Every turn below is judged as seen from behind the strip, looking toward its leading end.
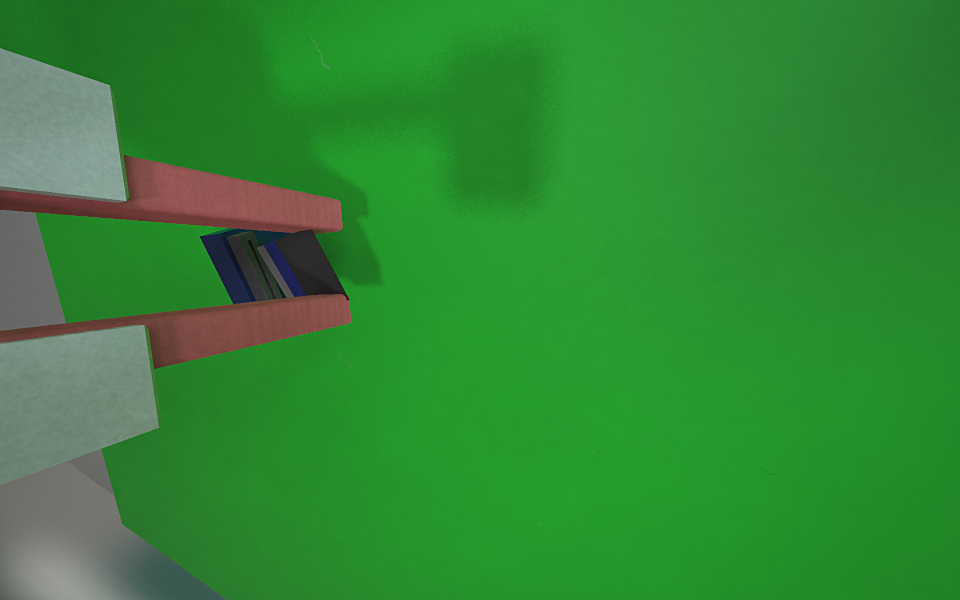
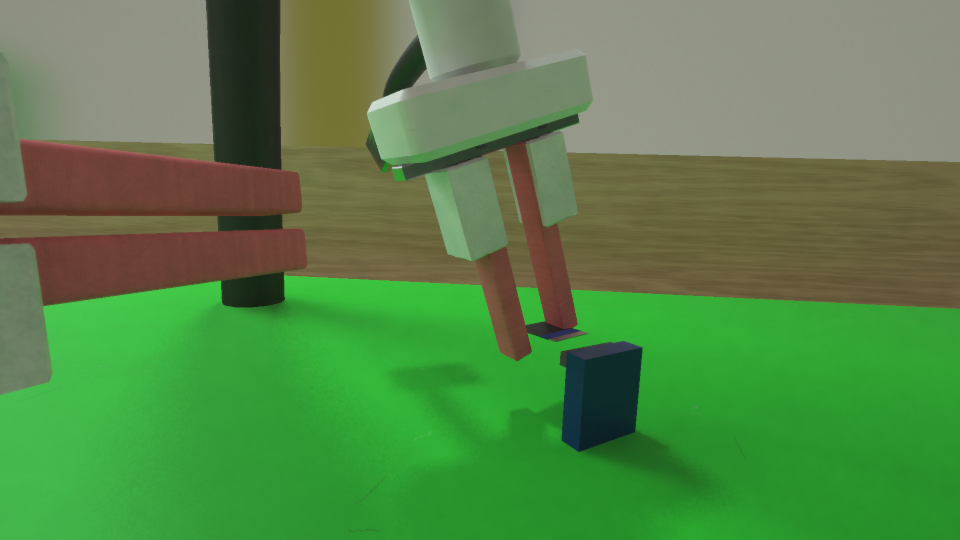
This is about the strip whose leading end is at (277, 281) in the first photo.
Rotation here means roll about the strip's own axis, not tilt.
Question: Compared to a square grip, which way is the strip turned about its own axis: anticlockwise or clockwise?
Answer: Anticlockwise
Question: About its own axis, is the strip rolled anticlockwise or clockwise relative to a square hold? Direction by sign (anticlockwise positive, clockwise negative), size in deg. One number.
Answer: 21
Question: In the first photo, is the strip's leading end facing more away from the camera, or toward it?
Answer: Away
